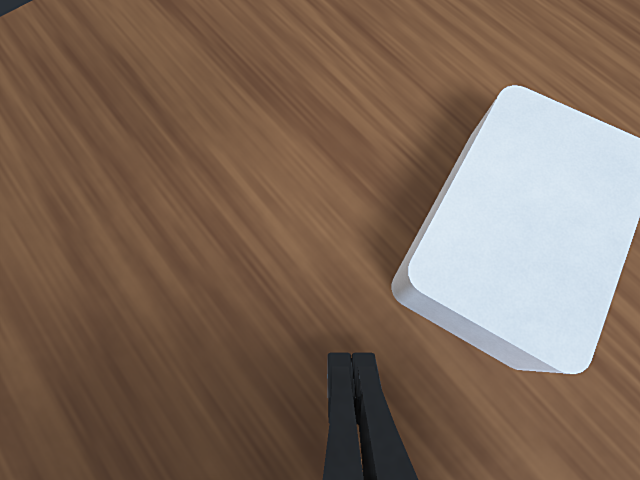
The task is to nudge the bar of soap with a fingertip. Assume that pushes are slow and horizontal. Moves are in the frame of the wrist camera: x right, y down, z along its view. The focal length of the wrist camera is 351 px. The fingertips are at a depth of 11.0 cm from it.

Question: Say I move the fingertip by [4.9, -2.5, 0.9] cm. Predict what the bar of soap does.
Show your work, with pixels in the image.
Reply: The push goes from [350, 365] to [492, 280].
In the image, it goes mostly right.
The center of mass is at [518, 224]. Projected to the push's height, it's at [511, 228].
The push's line passes below the center of mass.
Pushing right, below the center of mass, turns it counterclockwise.
Answer: It slides, and turns counterclockwise by about 10° (seen from above).
